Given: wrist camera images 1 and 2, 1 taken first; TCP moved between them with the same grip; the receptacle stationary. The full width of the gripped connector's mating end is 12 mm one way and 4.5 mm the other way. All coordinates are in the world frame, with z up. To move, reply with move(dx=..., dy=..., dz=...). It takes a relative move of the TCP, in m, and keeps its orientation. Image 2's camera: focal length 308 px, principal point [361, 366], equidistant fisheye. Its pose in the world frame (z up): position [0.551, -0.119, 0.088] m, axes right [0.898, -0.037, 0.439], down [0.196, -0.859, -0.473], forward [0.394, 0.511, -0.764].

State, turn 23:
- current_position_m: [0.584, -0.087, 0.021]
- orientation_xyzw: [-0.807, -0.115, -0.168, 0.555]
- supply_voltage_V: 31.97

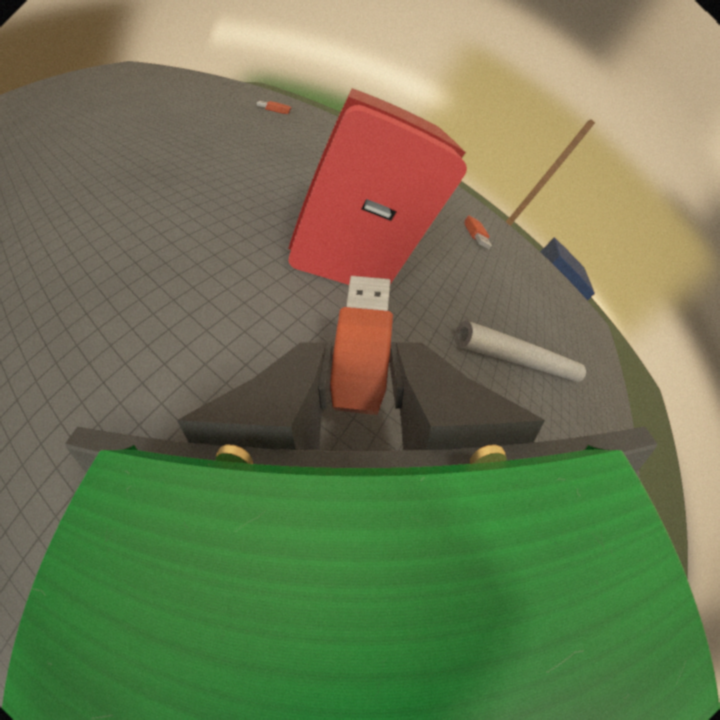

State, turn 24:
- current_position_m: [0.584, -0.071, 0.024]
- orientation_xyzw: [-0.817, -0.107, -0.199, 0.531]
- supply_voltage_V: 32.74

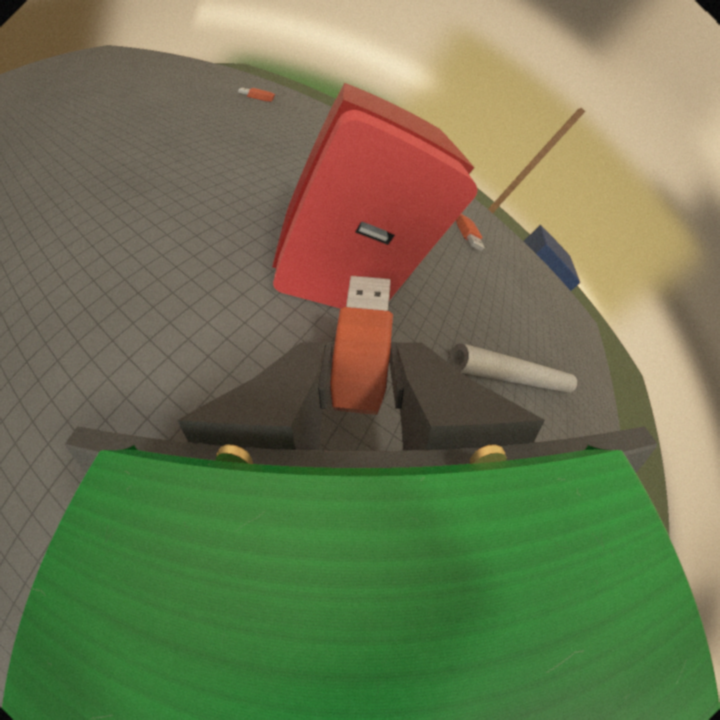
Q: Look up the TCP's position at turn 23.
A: [0.584, -0.087, 0.021]

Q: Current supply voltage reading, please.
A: 32.74 V
